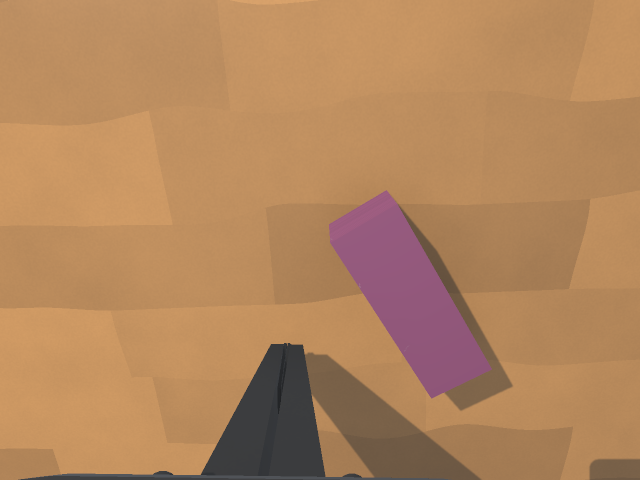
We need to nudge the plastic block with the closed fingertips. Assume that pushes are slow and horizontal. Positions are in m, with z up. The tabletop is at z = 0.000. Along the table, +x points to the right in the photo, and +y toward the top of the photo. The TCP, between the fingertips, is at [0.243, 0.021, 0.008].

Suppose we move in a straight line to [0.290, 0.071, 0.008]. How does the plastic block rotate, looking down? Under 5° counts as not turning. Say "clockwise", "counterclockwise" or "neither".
clockwise
